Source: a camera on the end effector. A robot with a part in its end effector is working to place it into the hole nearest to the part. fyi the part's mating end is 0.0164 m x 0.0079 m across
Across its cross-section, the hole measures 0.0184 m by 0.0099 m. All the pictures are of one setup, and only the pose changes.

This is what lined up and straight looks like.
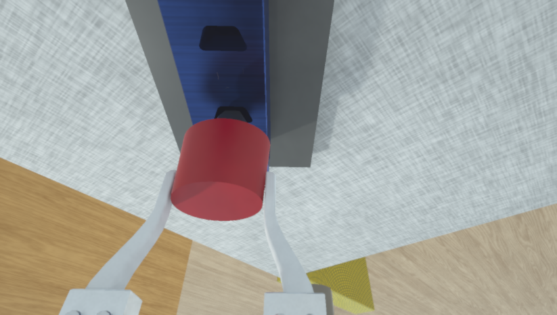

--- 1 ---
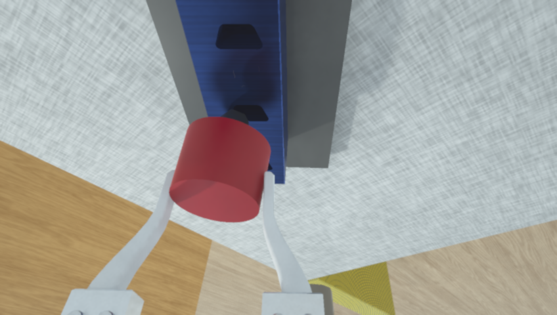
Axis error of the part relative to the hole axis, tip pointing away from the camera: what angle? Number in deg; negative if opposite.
0.0

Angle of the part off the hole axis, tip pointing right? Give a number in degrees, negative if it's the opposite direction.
0.0

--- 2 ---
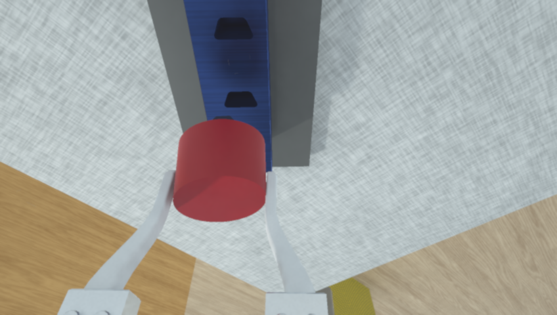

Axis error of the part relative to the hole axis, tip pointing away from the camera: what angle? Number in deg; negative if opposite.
-1.9

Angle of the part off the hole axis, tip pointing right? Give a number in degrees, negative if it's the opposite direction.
-6.0

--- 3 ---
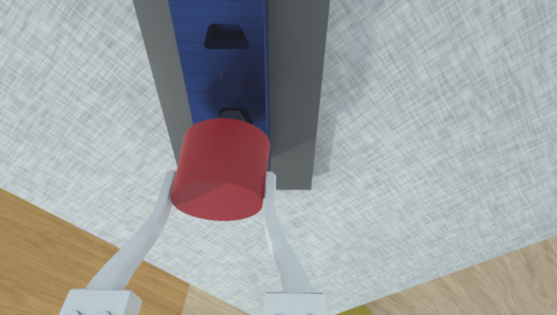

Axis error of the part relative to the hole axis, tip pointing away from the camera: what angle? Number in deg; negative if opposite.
-10.7

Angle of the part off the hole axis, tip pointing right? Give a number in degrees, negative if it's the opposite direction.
-2.7
